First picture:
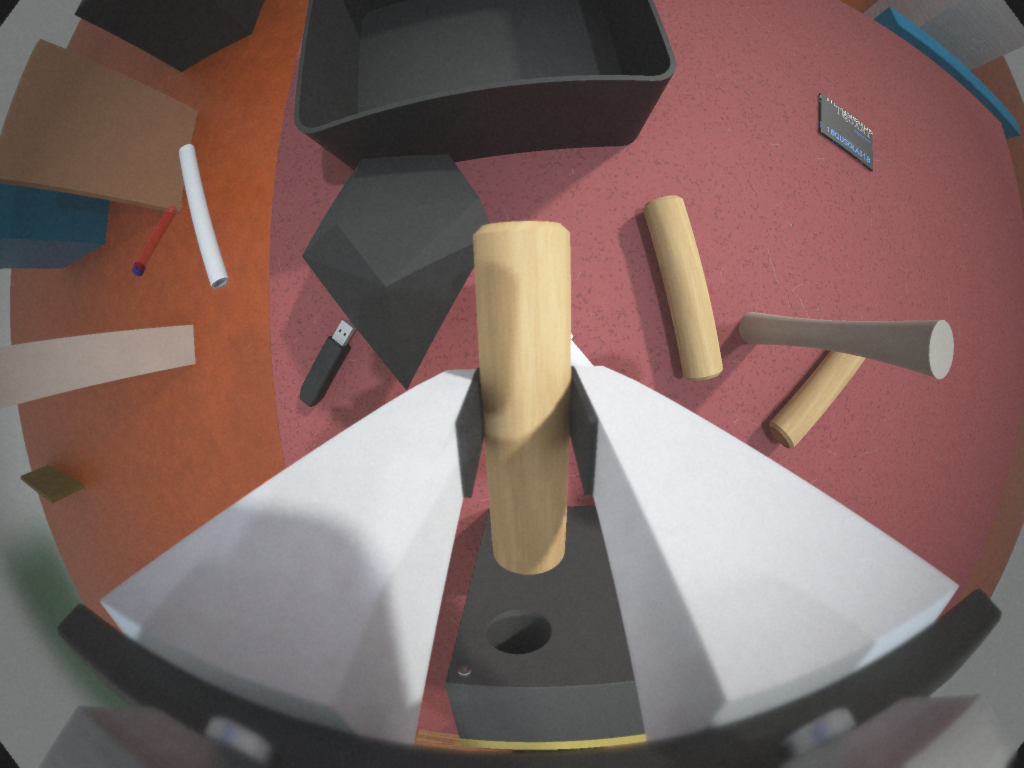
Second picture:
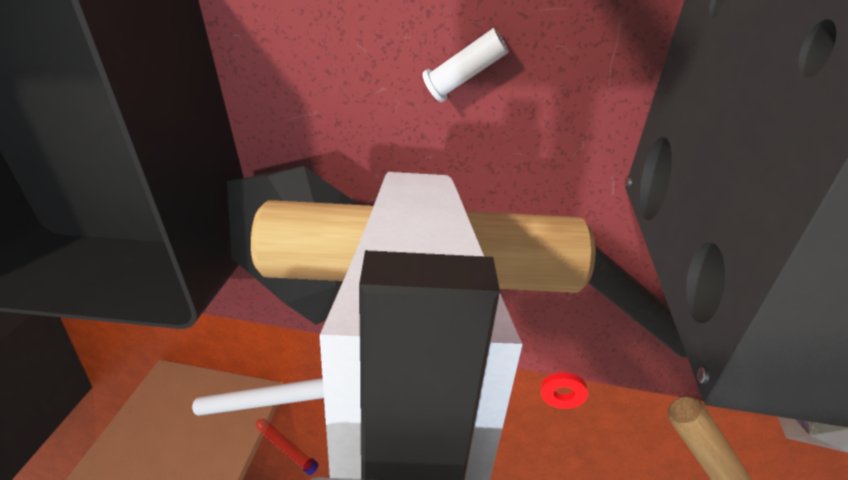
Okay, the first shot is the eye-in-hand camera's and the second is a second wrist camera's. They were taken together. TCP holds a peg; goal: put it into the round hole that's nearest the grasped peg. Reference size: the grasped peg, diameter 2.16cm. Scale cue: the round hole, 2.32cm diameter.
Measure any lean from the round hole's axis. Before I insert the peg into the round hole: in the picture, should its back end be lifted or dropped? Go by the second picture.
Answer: Lifted
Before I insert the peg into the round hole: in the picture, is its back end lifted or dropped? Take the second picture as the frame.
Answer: Dropped
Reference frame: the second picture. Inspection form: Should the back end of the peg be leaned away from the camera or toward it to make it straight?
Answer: The back end should be leaned 7.7° away from the camera.
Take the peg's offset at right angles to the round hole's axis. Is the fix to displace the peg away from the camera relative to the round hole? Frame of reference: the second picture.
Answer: Yes
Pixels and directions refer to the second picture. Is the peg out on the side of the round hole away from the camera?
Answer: No
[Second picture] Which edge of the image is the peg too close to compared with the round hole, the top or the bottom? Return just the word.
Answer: top
